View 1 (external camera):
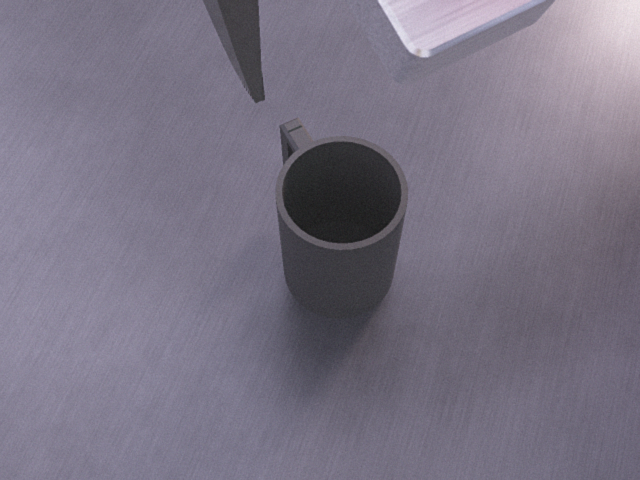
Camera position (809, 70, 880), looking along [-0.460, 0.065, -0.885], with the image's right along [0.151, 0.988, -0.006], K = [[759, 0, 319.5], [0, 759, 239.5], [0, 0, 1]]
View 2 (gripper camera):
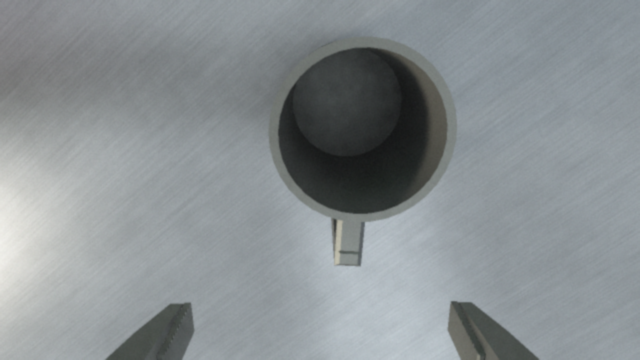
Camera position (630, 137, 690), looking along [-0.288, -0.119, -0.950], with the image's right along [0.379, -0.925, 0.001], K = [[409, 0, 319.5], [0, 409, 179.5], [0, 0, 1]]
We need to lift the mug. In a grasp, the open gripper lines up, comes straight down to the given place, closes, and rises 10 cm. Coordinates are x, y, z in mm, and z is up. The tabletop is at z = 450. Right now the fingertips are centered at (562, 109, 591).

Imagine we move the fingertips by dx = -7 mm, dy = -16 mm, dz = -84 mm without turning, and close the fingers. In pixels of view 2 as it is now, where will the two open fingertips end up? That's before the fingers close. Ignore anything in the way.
(271, 230) and (420, 230)

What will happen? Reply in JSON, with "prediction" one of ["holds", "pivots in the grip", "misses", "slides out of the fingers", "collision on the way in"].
{"prediction": "holds"}

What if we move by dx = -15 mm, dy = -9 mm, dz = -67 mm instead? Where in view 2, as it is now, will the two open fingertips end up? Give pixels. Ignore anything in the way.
(246, 256) and (406, 255)

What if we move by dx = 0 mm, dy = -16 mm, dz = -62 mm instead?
(270, 239) and (438, 238)
